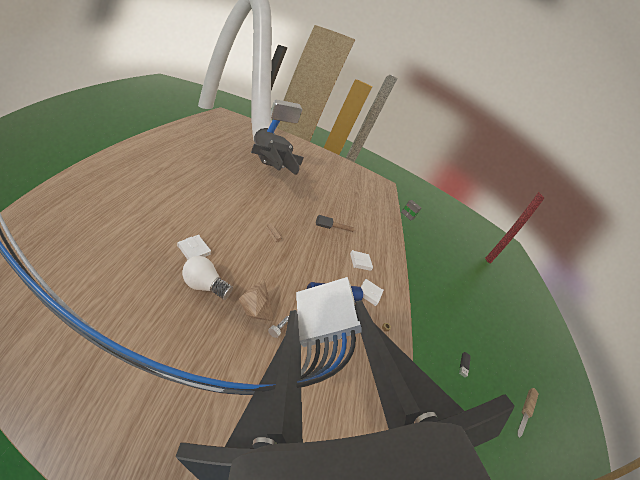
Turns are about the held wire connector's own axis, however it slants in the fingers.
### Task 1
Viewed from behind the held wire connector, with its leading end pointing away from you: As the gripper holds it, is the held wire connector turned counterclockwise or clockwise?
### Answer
Counterclockwise
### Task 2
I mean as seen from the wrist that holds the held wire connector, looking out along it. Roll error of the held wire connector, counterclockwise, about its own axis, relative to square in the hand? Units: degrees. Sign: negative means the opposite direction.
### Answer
+13
